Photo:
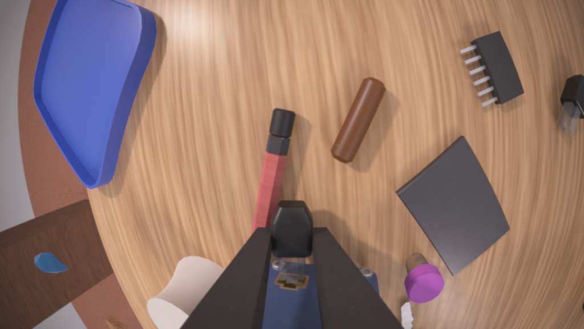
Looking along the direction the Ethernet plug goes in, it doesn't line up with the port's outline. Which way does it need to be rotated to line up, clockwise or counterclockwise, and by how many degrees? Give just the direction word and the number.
clockwise 13
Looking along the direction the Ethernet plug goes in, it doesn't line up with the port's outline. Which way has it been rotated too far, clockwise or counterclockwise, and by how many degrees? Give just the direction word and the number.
counterclockwise 13
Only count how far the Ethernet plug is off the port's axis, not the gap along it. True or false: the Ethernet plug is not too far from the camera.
False
